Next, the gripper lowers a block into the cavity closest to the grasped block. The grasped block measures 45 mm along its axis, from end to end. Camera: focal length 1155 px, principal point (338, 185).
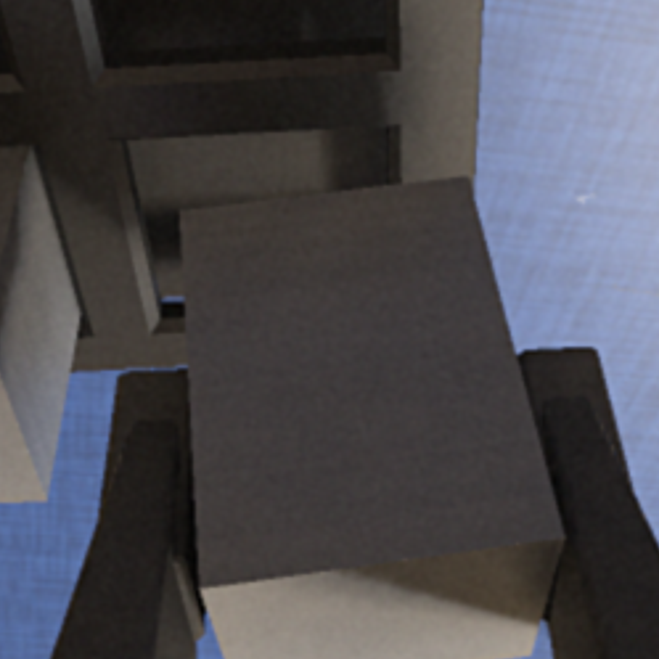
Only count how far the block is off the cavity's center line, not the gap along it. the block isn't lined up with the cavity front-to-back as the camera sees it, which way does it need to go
back, away from the camera
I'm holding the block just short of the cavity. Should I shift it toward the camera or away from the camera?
I should shift it away from the camera.
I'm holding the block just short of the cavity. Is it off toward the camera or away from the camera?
It's off toward the camera.
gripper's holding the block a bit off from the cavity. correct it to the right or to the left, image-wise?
to the left
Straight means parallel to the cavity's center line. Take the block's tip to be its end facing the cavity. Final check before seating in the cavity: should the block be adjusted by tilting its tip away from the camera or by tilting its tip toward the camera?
It should be adjusted by tilting its tip 8° away from the camera.
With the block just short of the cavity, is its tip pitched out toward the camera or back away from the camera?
Out toward the camera
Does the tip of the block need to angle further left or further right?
Further right
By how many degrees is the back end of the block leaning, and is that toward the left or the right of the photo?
6°, toward the right.
